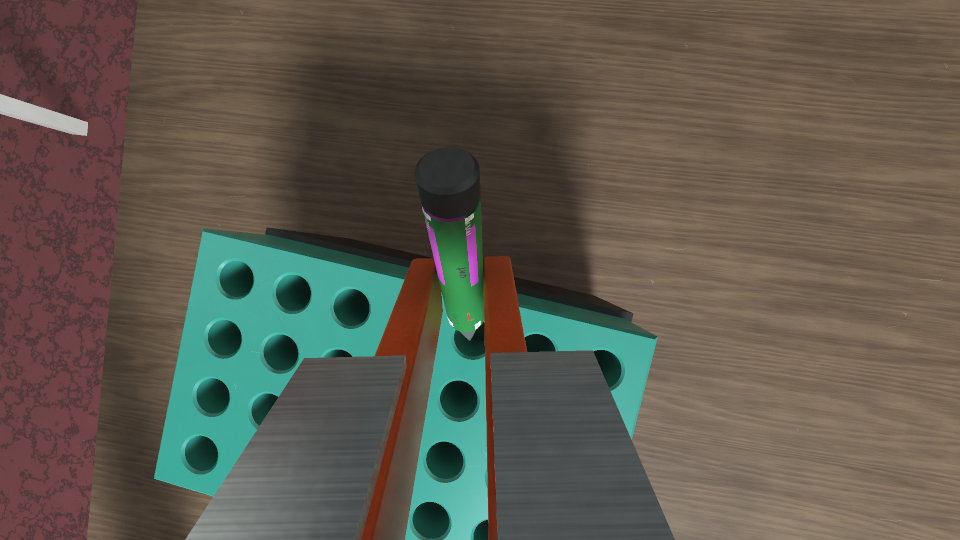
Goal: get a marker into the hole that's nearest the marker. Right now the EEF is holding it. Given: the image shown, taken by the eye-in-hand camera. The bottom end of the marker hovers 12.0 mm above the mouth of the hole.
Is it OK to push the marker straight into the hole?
Not yet. Swing the marker's rear end 3 degrees left and 32 degrees down in the image, pivoting on its leading end. Move the marker 2 mm down in the image. Then slide it straight in.
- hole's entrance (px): [472, 338]
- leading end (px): [469, 339]
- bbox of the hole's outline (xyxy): [453, 318, 491, 357]
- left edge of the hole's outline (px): [453, 337]
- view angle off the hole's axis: 13 degrees
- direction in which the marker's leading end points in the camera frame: [0.03, 0.52, 0.86]
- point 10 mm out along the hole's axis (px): [469, 342]
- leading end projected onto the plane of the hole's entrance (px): [472, 333]
